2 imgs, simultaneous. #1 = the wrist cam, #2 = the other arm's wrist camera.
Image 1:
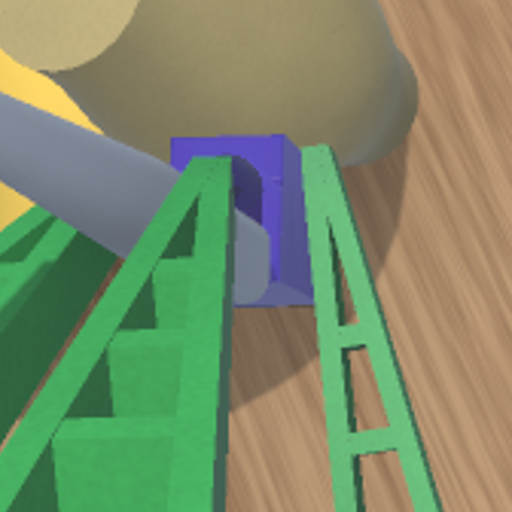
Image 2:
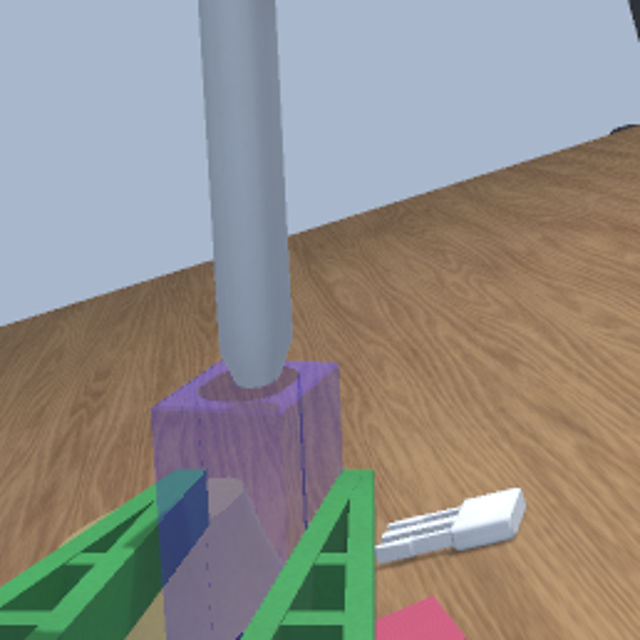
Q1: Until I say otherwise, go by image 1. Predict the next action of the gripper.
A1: Shift the held object 5 mm to the left and 8 mm toward the top of the picture. Then push it straight in.
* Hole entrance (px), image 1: (224, 207)
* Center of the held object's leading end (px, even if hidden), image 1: (251, 265)
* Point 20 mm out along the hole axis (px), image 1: (187, 184)
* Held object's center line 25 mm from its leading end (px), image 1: (206, 242)
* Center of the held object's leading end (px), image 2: (258, 379)
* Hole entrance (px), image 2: (249, 382)
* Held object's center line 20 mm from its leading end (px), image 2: (248, 200)
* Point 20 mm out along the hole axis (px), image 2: (240, 213)
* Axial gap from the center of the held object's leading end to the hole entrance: 3 mm
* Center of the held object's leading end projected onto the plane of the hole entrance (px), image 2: (260, 405)
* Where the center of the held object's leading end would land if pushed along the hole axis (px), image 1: (256, 268)
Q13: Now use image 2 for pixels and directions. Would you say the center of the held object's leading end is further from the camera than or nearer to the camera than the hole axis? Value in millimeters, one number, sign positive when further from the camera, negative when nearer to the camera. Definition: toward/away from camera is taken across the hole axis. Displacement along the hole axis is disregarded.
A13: -9
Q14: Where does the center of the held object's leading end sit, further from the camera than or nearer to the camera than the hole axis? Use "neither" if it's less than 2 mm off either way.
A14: Nearer
